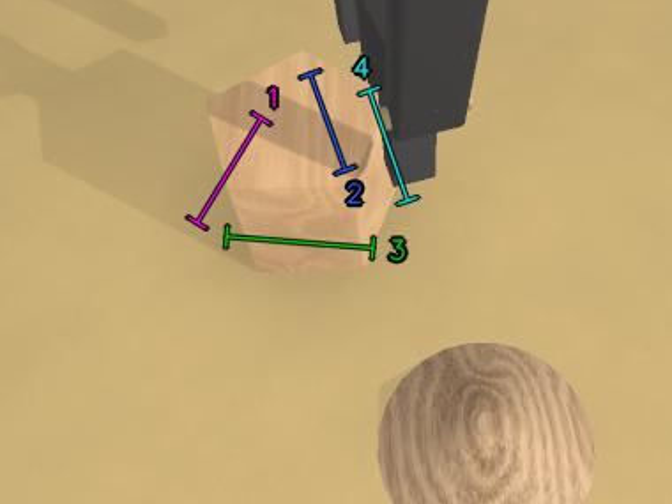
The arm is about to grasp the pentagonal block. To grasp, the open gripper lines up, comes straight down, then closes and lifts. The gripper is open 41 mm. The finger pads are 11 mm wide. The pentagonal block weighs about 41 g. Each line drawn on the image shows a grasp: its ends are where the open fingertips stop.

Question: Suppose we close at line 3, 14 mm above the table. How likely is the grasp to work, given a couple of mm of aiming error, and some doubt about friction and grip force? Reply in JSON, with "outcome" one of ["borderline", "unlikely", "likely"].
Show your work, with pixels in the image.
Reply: Open fingertips: [226, 236] and [372, 248]
Way in: clear.
The fingers overlap it by 29 mm from their tips.
Width at the pads: 34 mm
Once gripped, the pads press on it about 20° from head-on.
Weight: about 41 g
Center of mass: [306, 169], 20 mm horizontally from the middle of where it's gripped
The pads can hold that.
Answer: {"outcome": "likely"}
